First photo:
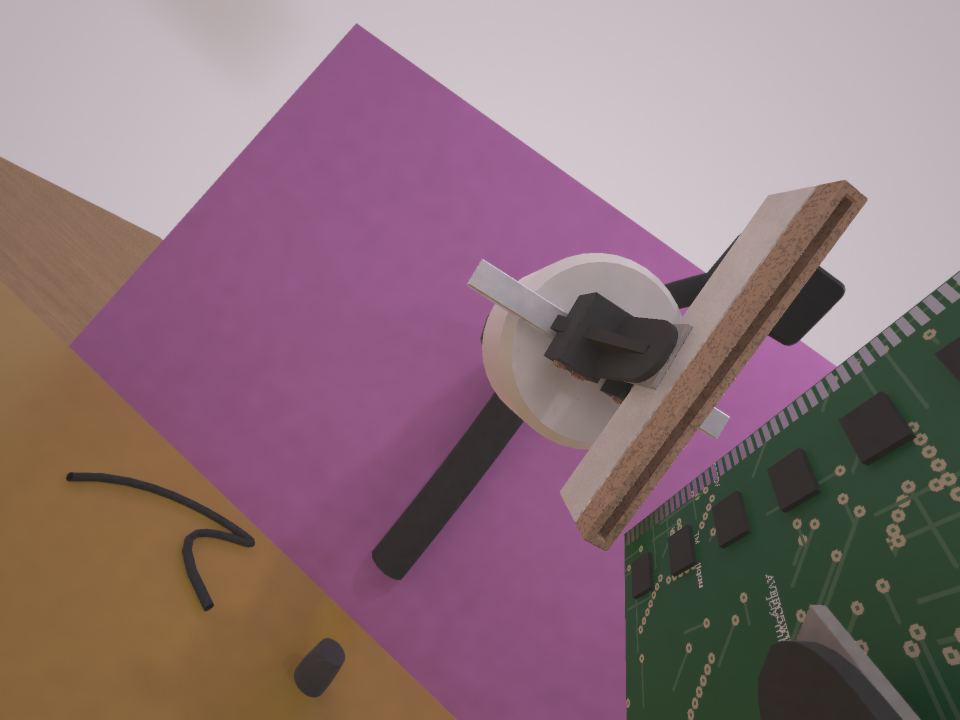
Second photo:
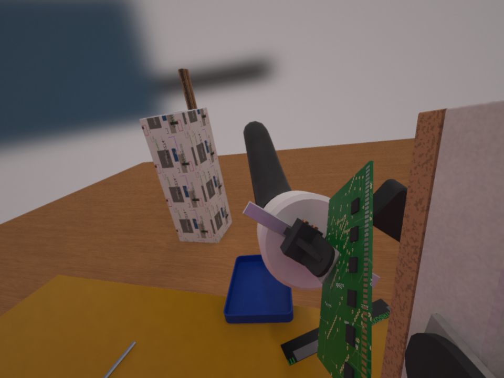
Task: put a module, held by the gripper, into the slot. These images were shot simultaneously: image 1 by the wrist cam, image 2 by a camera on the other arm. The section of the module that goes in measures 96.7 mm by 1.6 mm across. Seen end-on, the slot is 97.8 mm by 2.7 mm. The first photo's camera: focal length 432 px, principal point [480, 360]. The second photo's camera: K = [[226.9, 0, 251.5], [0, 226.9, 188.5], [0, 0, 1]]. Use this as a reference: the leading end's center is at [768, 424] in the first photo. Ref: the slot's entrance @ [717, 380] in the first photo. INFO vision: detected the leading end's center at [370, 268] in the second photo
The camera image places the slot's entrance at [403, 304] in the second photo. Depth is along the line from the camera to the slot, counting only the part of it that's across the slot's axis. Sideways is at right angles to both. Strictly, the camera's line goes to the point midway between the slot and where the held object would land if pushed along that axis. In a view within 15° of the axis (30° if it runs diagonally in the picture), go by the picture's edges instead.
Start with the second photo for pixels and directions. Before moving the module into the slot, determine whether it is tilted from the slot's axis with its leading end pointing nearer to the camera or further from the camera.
nearer
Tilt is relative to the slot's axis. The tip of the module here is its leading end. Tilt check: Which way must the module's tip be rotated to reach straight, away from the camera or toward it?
The tip must be rotated 25.7° away from the camera.
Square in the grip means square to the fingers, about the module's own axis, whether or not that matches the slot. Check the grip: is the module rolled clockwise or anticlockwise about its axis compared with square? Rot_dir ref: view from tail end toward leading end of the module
clockwise
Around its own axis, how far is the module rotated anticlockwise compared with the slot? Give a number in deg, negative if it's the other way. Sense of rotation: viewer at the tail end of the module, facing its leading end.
11.3
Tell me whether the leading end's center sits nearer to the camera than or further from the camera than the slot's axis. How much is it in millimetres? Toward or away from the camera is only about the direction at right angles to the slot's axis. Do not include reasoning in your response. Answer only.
6.4 mm further
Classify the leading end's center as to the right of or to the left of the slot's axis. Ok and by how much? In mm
0.3 mm right
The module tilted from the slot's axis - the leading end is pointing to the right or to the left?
right
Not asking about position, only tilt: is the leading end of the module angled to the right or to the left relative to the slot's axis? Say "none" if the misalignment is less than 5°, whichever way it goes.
right
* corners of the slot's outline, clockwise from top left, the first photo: [842, 201], [850, 208], [608, 536], [600, 531]
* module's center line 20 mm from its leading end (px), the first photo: [803, 522]
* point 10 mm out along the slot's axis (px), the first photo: [745, 392]
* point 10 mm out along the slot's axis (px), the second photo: [382, 282]
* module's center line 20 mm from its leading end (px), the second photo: [350, 269]
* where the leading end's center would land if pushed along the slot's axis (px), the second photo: [417, 317]
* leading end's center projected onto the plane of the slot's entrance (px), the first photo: [691, 385]
